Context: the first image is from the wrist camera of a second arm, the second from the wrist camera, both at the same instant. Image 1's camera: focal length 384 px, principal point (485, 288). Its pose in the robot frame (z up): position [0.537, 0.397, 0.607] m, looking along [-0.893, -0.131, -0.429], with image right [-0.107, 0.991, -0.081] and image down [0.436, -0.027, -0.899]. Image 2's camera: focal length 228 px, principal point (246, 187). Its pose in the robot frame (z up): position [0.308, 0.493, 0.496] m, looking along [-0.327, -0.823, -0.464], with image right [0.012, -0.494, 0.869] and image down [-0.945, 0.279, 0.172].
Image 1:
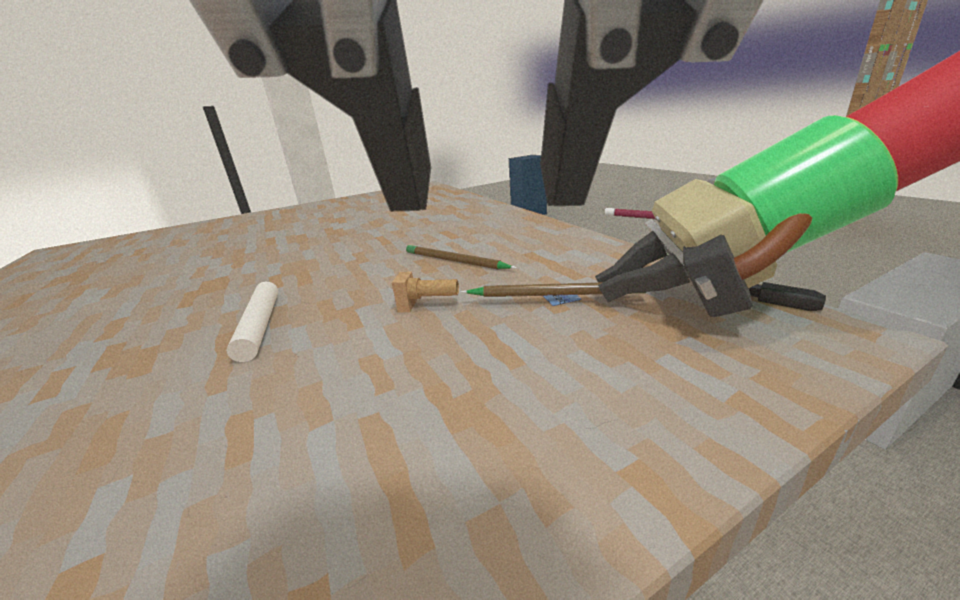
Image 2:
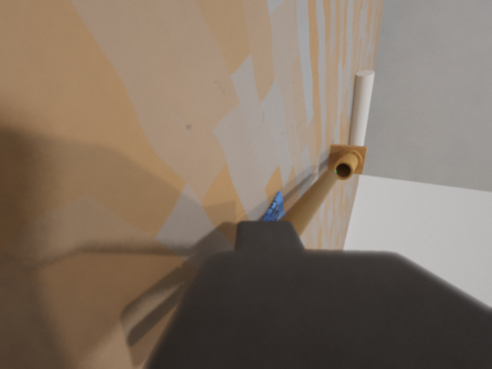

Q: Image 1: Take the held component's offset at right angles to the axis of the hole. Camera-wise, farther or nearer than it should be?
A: Farther
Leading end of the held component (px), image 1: (460, 292)
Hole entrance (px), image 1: (457, 287)
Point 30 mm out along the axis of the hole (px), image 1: (495, 286)
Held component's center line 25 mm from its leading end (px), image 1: (492, 291)
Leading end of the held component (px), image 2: (335, 170)
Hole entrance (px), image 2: (342, 170)
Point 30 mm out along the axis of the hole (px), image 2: (334, 182)
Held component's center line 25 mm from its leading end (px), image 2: (327, 180)
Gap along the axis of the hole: 2.0 mm
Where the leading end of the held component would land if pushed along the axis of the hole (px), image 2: (335, 170)
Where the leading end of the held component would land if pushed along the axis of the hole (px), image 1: (458, 292)
